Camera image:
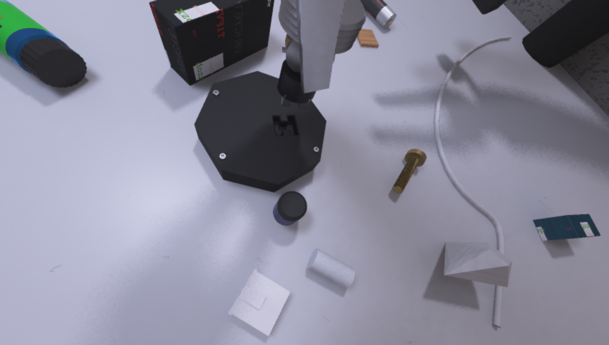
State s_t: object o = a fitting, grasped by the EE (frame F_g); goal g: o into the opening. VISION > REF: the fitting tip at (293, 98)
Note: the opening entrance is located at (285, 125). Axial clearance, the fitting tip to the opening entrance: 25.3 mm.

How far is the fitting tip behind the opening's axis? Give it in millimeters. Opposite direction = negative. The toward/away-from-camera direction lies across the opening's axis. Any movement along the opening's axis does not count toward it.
6.4
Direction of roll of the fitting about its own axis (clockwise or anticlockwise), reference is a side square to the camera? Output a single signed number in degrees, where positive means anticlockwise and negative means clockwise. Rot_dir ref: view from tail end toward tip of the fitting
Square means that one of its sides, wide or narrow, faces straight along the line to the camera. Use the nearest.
17
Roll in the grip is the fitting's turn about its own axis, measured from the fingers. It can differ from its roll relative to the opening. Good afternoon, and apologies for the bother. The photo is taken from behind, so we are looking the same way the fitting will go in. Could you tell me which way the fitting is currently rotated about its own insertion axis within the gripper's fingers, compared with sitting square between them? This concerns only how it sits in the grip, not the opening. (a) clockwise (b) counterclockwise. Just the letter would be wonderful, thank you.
a
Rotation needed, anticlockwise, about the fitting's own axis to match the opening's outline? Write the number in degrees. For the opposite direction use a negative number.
10
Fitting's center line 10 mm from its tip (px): (296, 88)
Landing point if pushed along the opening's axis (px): (286, 118)
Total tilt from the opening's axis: 2°
